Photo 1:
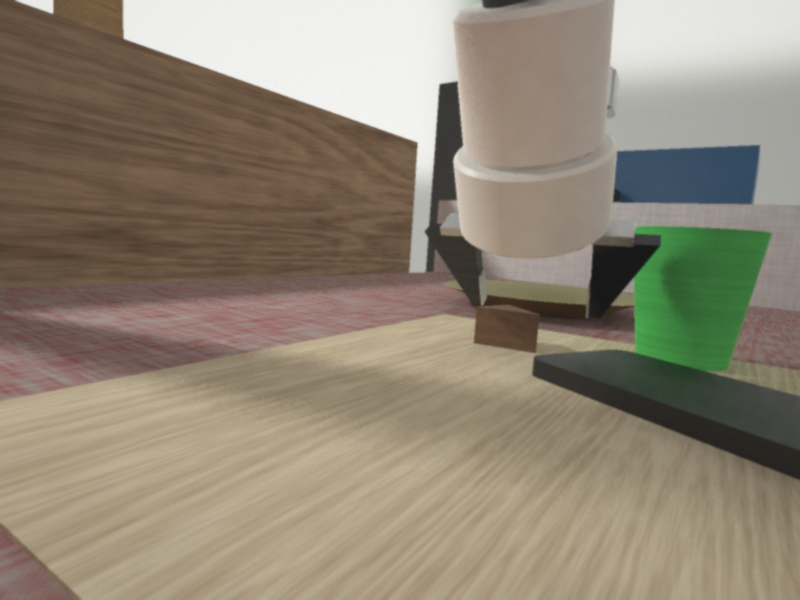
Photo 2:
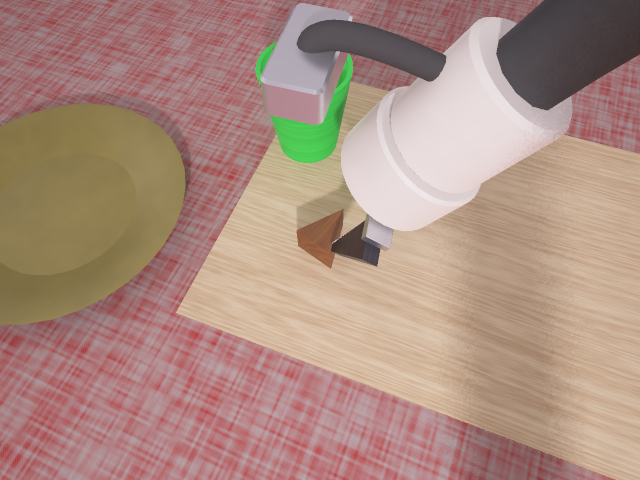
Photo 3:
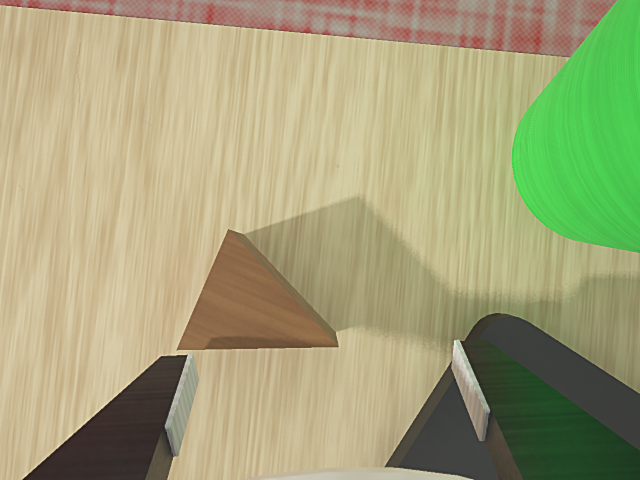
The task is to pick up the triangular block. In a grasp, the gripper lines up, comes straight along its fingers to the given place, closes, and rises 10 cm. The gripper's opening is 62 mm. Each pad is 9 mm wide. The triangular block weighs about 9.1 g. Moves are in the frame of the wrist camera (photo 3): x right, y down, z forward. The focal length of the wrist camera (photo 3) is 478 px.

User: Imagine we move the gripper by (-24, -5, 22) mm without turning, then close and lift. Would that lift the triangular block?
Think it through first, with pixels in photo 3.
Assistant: Open fingertips: (133, 327) and (348, 316)
Their height above the table: 7 mm
Way in: clear.
The fingers overlap it by 18 mm from their tips.
Width at the pads: 40 mm
Once gripped, the pads press on it head-on.
Weight: about 9.1 g
Center of mass: (254, 303)
The pads can hold that.
Answer: Yes
